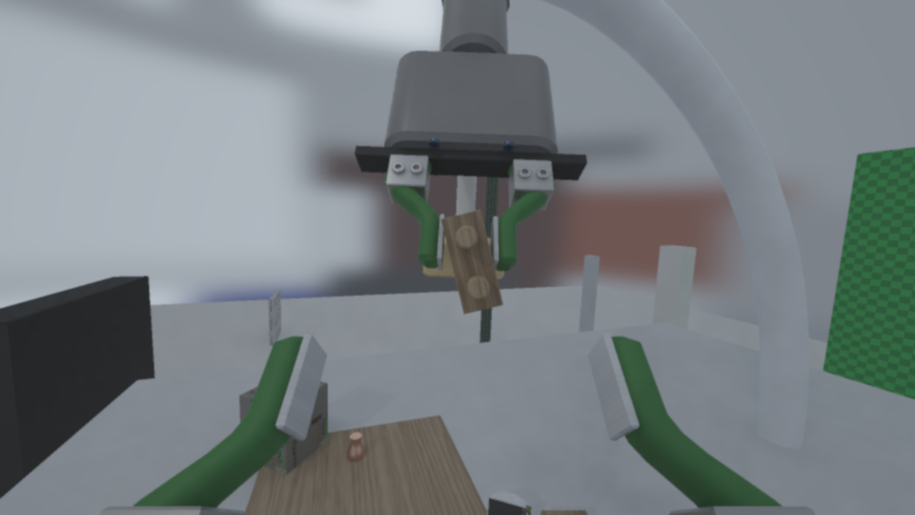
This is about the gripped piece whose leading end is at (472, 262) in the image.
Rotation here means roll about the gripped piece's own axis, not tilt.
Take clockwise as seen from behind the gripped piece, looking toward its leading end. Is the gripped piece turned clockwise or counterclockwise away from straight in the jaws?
clockwise
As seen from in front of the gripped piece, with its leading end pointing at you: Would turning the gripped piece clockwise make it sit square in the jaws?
yes
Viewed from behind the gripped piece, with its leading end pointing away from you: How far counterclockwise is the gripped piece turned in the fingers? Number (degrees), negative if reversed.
-15.9
